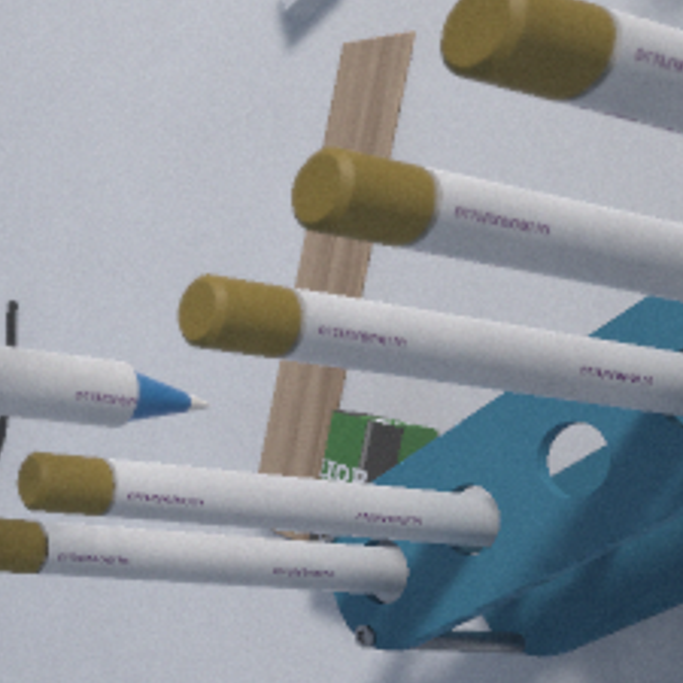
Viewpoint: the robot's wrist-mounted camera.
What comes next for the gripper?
Move the grasped pen 1.9 mm down in the image and 2.3 mm away from the camera. Then slide it straight in.

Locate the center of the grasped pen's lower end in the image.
(206, 405)

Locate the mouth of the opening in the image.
(572, 459)

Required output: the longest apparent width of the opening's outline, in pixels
77

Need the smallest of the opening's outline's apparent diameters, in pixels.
73

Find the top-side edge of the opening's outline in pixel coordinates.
(576, 421)

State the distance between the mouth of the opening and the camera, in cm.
25.0 cm

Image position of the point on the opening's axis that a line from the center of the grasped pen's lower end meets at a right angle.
(196, 415)

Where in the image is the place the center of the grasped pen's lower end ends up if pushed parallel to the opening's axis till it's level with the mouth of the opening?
(584, 451)
